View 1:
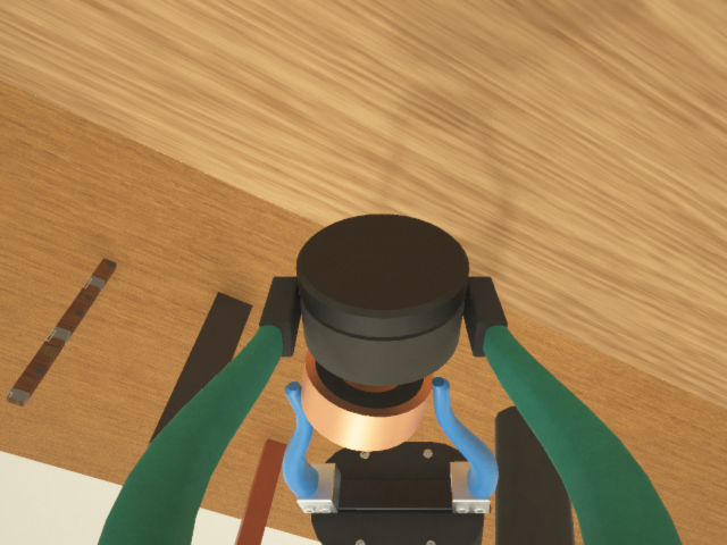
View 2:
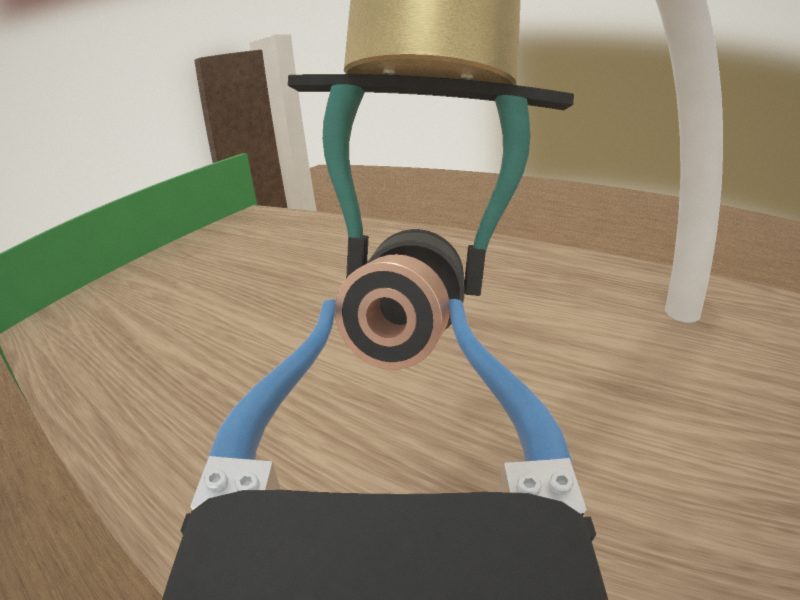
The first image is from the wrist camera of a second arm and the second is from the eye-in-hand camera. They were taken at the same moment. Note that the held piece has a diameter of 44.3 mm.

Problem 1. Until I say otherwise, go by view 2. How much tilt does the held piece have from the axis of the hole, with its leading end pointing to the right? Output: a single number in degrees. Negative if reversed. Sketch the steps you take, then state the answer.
Leading end at [398, 306]
10 mm back along its center line: [391, 312]
If it were straight, that would be at [395, 314]
The difference has a component of 4.4 px to the left
At about 2.47 px/mm, that's 4.4 / 2.47 = 1.8 mm
Its rear end leans asin(1.8 / 10) = 10° that way, so its leading end points to the right
Answer: +10
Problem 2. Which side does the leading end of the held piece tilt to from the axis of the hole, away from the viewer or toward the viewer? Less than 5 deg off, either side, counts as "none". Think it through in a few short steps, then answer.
Leading end at [398, 306]
10 mm back along its center line: [391, 312]
If it were straight, that would be at [395, 314]
The difference has a component of 0.5 px toward the viewer
At about 2.27 px/mm, that's 0.5 / 2.27 = 0.2 mm
Its rear end leans asin(0.2 / 10) = 1° that way, so its leading end points away from the viewer
Answer: none
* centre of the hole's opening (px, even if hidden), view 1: [381, 326]
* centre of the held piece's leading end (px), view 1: [370, 365]
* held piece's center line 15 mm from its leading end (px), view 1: [363, 395]
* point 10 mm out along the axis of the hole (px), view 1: [381, 348]
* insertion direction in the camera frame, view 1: [0.00, -0.79, -0.61]
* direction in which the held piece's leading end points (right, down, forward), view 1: [0.17, -0.81, -0.56]
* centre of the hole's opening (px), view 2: [411, 292]
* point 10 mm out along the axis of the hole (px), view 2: [409, 299]
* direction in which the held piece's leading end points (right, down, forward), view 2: [0.28, -0.26, 0.92]
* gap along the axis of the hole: 18.6 mm
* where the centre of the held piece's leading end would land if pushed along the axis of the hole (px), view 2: [403, 291]
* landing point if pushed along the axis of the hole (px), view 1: [370, 325]
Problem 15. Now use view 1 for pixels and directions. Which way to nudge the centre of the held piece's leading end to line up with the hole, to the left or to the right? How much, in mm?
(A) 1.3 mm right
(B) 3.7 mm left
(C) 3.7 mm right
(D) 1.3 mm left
C
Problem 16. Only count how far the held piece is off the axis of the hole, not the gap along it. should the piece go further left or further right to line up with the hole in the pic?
further right
